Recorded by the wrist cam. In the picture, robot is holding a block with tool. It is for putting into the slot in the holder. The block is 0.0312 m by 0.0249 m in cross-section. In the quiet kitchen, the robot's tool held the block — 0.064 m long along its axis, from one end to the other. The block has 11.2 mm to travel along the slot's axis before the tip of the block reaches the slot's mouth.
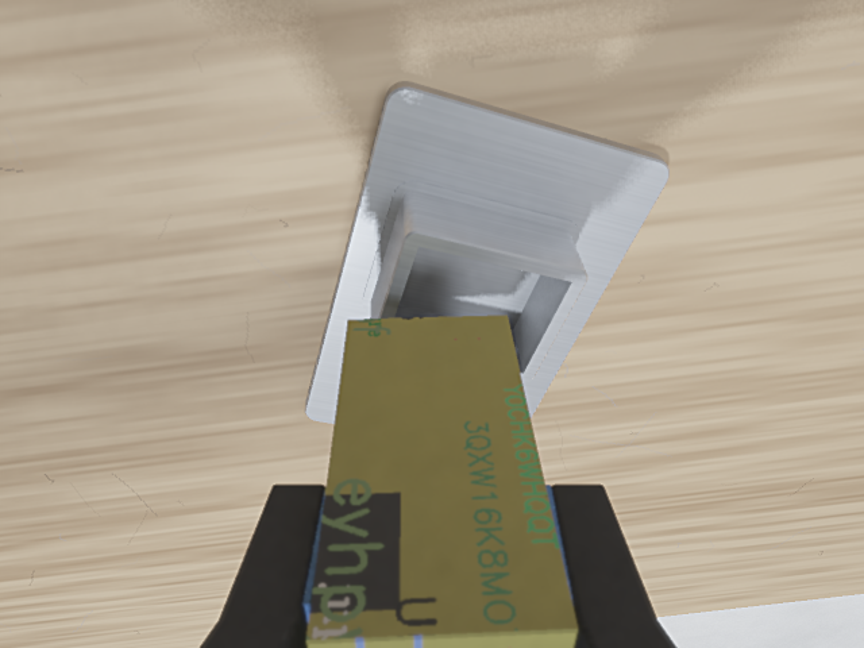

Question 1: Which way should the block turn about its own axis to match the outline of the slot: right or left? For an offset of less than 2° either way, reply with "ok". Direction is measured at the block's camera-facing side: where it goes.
right

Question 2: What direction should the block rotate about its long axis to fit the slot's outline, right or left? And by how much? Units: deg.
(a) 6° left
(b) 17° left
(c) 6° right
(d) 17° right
d

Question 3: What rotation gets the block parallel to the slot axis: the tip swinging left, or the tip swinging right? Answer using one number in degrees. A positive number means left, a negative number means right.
1

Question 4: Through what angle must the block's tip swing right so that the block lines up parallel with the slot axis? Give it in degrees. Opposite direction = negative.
-1

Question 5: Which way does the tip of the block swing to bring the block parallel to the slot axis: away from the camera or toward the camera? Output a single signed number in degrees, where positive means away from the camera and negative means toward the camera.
-4

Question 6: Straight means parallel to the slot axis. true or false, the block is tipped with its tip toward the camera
false

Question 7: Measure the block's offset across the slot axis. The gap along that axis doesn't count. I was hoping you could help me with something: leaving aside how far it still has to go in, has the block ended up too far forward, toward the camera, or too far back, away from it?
back

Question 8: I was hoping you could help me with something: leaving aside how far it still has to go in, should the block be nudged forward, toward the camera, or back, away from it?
forward

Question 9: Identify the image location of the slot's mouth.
(475, 315)

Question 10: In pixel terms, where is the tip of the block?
(428, 365)

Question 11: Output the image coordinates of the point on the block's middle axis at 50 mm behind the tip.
(438, 586)

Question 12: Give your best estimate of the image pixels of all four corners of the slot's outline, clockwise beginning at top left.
(418, 246), (572, 282), (523, 373), (384, 347)

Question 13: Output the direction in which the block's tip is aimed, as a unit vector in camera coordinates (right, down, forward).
[-0.04, -0.58, 0.81]

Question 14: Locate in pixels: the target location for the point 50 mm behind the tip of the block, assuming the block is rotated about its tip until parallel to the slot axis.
(445, 598)

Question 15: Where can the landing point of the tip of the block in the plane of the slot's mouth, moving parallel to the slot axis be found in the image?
(426, 330)
